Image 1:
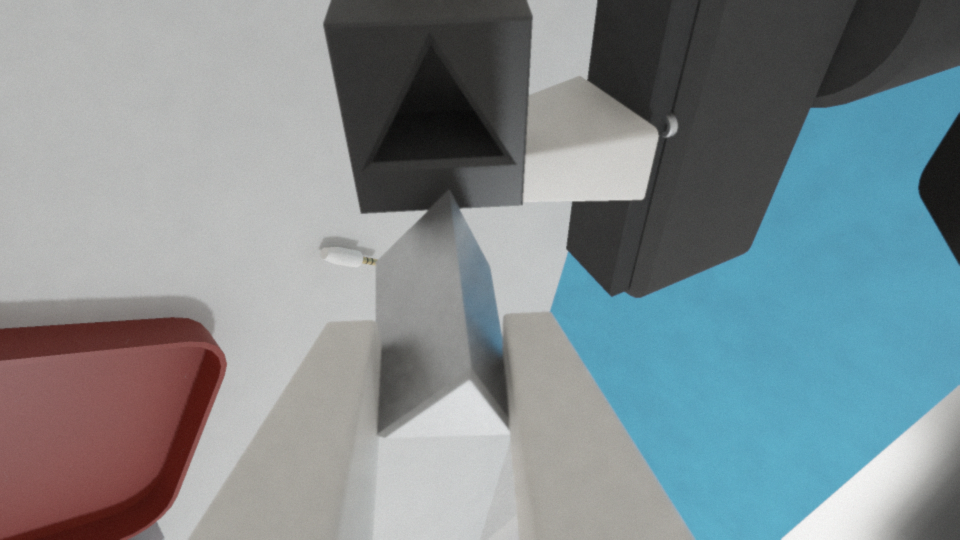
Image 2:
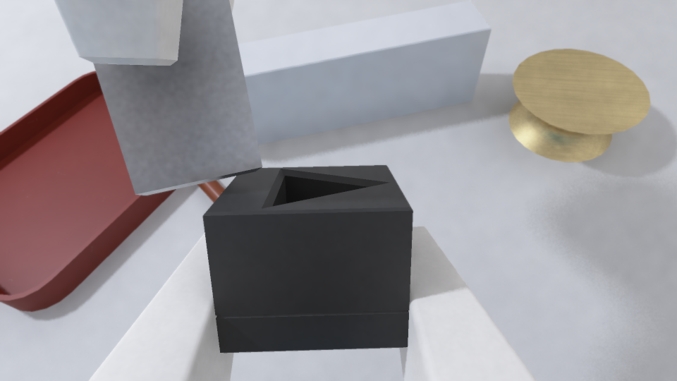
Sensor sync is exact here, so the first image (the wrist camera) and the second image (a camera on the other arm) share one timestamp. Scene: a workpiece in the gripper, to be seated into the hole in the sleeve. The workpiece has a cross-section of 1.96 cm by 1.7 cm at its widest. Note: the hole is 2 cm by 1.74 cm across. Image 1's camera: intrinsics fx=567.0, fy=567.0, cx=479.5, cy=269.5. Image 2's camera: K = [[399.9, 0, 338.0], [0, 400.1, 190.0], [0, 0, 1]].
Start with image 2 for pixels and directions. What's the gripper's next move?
Tilt the workpiece's rear end 7° to the right, pivoting on its tip. Turn it 11° anticlockwise, as seen from its rear end. Shift the workpiece 18 mm to the right and 5 mm nearer to the camera. Then slide it straight in.
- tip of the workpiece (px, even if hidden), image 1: [438, 238]
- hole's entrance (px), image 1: [436, 128]
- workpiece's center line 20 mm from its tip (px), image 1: [448, 341]
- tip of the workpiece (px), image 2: [201, 175]
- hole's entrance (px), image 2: [312, 184]
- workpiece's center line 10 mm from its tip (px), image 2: [186, 117]
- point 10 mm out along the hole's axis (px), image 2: [309, 126]
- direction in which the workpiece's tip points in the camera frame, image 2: [0.13, 0.93, 0.34]
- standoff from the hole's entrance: 2 mm
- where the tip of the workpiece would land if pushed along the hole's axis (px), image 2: [202, 185]
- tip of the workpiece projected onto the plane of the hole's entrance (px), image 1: [438, 231]
